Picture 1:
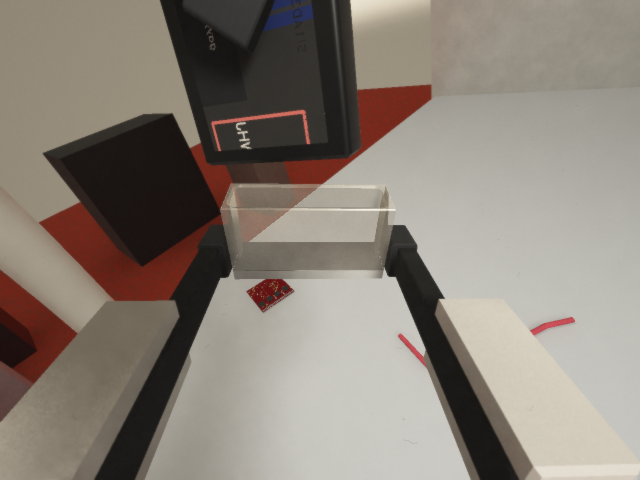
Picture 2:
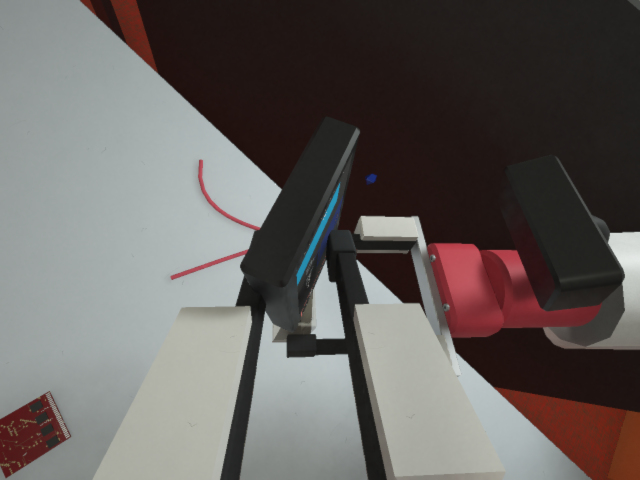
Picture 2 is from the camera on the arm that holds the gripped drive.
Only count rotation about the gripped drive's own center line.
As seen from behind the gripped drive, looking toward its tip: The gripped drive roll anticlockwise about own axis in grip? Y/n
No
